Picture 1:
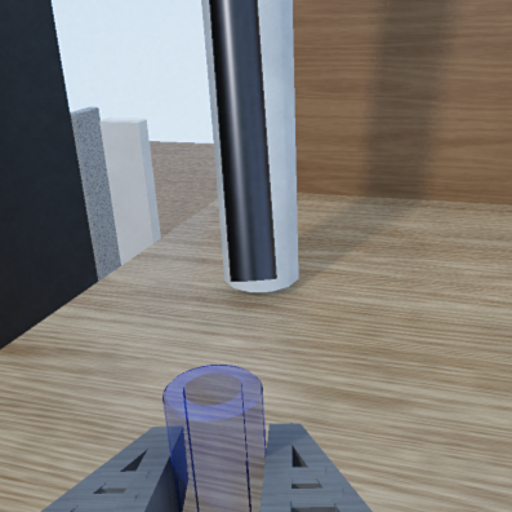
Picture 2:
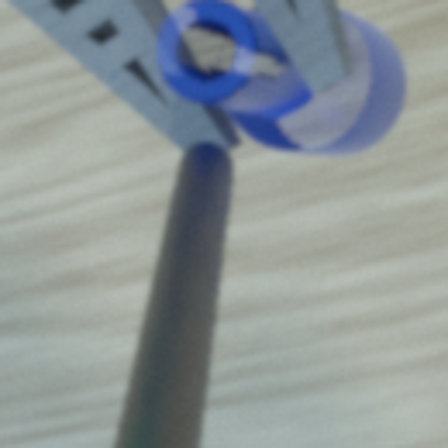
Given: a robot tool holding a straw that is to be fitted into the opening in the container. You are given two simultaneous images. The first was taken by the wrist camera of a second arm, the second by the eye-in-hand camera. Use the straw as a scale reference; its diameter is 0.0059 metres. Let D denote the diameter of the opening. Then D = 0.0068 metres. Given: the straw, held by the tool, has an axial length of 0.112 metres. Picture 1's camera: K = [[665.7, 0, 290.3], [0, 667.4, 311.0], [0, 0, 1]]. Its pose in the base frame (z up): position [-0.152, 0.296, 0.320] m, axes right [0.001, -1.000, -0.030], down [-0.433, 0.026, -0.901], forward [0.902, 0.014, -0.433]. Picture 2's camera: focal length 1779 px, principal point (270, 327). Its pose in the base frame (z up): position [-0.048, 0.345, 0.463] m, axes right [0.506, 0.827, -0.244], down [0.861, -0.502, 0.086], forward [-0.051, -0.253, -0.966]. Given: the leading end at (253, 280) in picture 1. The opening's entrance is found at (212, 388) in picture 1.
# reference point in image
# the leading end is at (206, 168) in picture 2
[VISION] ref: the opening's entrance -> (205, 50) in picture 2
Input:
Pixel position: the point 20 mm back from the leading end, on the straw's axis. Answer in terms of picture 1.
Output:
(241, 116)
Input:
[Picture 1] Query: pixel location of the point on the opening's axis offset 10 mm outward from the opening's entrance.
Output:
(204, 309)
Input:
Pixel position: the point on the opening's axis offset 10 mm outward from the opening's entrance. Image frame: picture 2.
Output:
(177, 42)
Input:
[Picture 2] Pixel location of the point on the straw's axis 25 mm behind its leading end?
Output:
(192, 247)
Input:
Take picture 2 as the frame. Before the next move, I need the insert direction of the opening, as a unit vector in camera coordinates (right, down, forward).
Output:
[0.25, -0.07, 0.97]
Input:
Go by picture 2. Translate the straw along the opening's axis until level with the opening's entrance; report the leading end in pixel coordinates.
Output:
(227, 169)
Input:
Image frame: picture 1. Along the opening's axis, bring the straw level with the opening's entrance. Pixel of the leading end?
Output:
(257, 336)
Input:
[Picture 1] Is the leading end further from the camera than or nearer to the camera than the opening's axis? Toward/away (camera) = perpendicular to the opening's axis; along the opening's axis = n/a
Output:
Further
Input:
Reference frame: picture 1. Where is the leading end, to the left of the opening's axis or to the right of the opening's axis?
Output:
Right
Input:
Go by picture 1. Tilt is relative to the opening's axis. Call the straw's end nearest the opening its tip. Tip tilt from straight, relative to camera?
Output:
21° toward the camera.
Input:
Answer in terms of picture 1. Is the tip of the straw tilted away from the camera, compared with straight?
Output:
No
